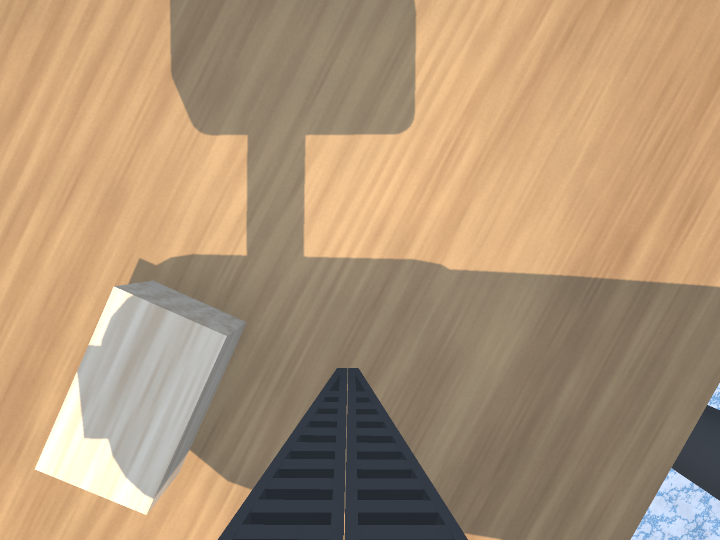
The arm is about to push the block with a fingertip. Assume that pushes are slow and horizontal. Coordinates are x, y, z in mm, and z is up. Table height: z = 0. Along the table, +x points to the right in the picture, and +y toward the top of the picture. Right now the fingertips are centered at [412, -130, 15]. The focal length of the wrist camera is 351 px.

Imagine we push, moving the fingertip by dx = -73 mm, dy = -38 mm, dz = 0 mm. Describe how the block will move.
It slides, and turns clockwise by about 20° (seen from above).

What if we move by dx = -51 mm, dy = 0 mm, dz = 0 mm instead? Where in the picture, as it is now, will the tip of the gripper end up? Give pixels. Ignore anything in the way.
[177, 377]

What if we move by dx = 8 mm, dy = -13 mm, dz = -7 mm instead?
[372, 407]
